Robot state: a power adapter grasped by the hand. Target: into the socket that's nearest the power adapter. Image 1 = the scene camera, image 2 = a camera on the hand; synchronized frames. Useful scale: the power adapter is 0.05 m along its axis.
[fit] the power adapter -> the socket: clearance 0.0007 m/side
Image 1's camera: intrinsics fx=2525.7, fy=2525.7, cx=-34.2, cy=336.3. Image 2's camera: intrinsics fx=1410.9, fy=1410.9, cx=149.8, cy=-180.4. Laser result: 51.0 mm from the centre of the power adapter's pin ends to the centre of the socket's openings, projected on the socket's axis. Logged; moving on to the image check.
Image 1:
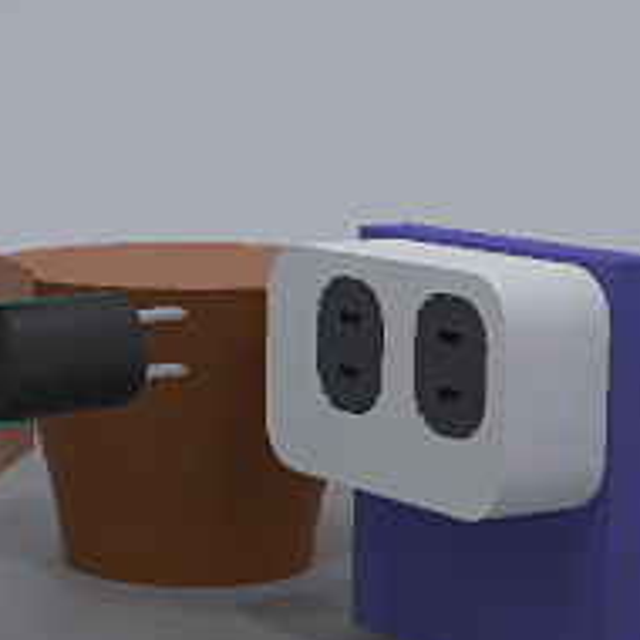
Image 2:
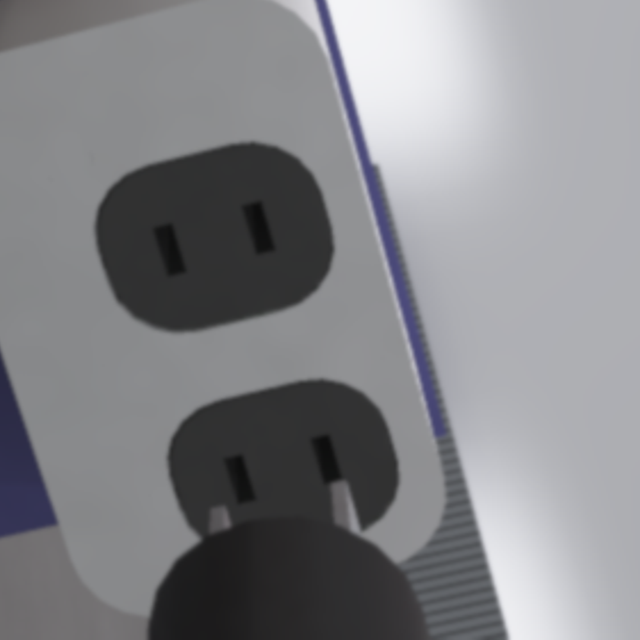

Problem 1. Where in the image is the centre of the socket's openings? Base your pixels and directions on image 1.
(349, 345)
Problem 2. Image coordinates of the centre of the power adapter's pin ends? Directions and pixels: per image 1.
(179, 340)
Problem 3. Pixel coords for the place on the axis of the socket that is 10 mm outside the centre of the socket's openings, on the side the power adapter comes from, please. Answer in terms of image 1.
(314, 348)
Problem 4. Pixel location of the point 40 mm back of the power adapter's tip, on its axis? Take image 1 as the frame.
(23, 358)
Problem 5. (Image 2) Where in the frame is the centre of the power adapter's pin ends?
(285, 518)
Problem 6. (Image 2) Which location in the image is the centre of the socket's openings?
(214, 239)
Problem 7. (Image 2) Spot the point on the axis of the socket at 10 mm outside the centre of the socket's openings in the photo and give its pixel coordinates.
(214, 276)
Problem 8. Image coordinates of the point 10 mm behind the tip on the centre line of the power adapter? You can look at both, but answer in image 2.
(288, 590)
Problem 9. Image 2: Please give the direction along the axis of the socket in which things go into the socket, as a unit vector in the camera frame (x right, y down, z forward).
[0.04, -0.19, 0.98]
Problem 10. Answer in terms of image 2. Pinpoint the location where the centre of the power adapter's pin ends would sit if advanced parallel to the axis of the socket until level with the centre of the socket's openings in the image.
(264, 268)
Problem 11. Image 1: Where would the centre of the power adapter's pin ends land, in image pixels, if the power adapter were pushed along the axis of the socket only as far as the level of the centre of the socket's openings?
(365, 324)
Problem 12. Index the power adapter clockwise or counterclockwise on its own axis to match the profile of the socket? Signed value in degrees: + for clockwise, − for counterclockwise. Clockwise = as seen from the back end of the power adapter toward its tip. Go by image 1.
0.0
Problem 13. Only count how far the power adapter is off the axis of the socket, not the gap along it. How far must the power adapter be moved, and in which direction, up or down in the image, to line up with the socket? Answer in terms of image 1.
4.4 mm down
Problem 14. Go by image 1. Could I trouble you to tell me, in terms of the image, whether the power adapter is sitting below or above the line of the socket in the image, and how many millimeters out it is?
Above, 4.4 mm
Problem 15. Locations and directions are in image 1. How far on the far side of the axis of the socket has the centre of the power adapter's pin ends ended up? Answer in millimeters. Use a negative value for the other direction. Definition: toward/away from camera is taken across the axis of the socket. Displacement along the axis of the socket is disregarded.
-6.8
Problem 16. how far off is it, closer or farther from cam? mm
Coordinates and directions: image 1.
closer, 6.8 mm
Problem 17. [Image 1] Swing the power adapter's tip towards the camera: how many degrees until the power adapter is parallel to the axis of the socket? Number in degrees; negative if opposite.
-0.3
